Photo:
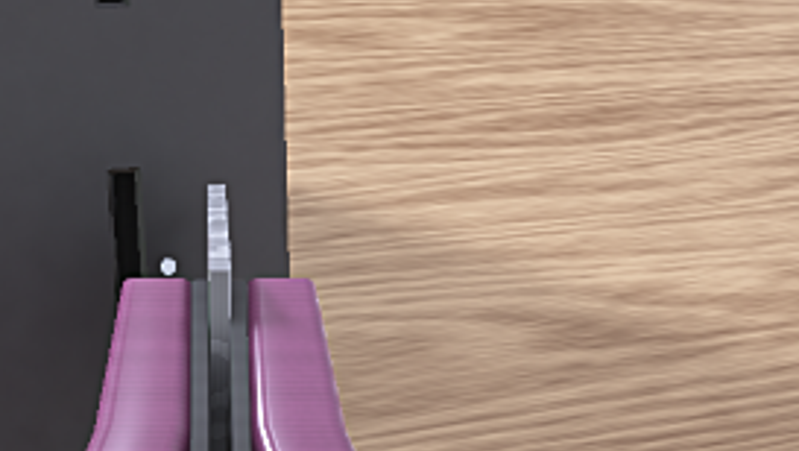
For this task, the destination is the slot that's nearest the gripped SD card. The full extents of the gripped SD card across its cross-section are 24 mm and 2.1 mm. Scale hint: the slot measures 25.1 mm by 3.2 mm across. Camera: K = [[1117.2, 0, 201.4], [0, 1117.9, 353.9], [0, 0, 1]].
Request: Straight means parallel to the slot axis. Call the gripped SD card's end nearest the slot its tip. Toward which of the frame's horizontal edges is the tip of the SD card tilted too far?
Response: Toward the top edge

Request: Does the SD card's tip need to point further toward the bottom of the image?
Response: Yes

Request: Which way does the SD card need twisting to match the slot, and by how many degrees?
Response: Counterclockwise, 1.5°

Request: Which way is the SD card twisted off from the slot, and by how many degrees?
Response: Clockwise, 1.5°

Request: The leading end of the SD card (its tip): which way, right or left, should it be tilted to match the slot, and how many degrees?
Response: Left, 17.7°

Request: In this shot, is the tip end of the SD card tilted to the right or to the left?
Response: It's tilted to the right.

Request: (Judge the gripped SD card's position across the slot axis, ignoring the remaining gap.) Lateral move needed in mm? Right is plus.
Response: -9 mm

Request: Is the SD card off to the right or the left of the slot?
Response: It's off to the right.

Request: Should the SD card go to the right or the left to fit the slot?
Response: It should go to the left.
